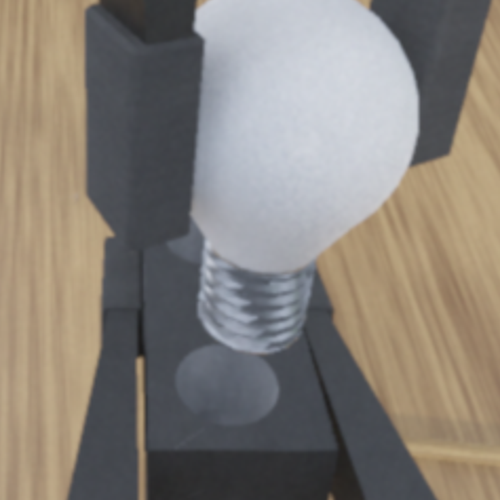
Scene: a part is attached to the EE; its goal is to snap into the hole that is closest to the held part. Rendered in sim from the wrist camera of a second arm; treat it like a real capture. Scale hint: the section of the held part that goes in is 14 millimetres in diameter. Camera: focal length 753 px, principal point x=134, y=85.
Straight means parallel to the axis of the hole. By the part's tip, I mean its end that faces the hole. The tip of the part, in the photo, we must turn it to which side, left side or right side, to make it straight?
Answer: right
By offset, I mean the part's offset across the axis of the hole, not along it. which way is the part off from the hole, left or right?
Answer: right
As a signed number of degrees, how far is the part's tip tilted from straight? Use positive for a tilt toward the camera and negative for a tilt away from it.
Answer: -2°
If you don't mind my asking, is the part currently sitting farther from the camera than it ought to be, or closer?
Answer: closer
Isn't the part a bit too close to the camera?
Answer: Yes
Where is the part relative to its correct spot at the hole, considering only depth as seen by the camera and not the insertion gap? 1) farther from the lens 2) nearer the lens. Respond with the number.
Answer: 2
